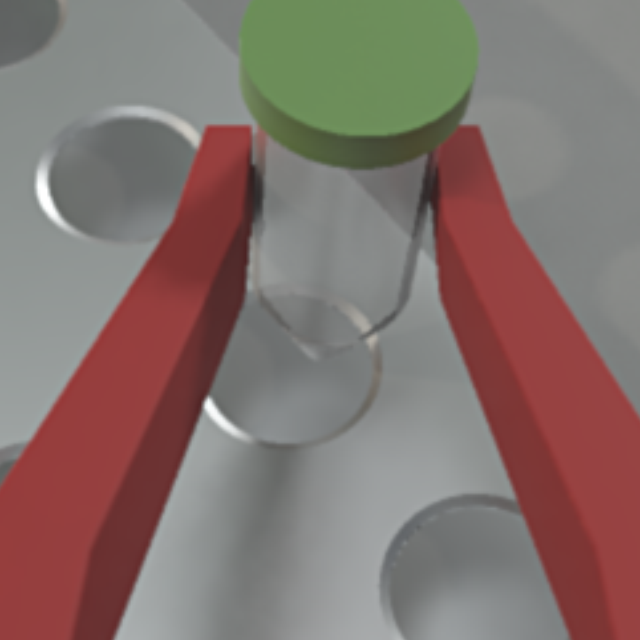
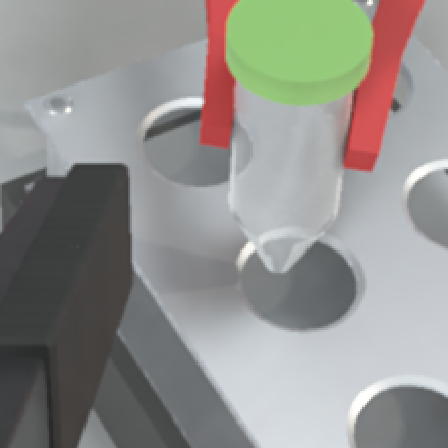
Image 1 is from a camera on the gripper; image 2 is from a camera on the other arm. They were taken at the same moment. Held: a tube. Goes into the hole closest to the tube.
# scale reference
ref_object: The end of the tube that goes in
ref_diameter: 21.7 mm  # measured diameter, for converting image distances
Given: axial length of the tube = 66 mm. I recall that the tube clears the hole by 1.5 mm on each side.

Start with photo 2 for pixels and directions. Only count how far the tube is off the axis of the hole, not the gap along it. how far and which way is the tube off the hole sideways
5.0 mm left
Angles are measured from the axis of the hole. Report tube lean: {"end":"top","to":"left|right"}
{"end":"top","to":"left"}
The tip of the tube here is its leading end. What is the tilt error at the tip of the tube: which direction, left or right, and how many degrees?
Right, 2°
